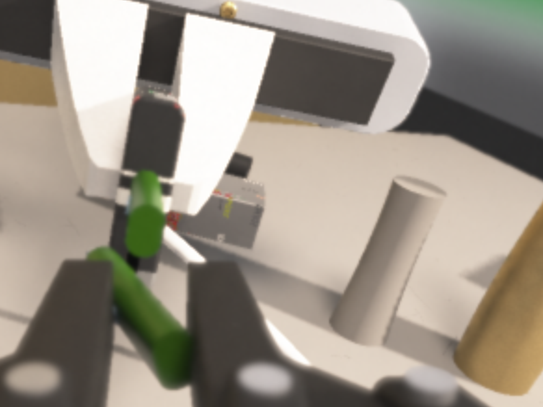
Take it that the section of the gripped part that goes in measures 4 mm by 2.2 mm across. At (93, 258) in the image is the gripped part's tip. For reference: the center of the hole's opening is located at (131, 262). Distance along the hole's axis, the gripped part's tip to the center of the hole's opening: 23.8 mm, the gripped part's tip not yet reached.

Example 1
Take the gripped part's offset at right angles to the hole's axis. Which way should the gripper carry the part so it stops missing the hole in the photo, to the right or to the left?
It should carry it to the right.
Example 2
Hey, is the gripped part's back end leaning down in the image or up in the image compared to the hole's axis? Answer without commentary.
Down
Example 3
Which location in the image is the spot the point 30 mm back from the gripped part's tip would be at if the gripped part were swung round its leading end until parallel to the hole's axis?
(79, 321)
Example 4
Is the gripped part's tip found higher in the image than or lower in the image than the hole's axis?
Higher
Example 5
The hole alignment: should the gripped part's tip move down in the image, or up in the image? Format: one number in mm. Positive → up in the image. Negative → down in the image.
-7.9
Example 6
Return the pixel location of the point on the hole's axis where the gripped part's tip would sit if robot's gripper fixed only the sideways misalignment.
(130, 301)
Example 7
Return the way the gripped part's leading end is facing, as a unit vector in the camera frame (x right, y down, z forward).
[-0.36, -0.41, 0.84]
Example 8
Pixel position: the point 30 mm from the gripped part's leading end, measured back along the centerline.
(151, 329)
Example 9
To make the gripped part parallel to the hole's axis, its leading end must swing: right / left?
Right
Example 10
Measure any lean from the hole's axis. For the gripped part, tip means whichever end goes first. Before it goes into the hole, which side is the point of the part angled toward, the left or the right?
It's angled toward the left.
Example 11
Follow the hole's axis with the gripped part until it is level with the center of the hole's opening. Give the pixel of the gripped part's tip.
(101, 225)
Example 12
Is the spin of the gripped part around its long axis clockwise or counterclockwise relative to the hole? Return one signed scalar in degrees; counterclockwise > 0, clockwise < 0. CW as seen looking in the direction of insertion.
+24
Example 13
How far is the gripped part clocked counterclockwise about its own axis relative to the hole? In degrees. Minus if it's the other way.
+24
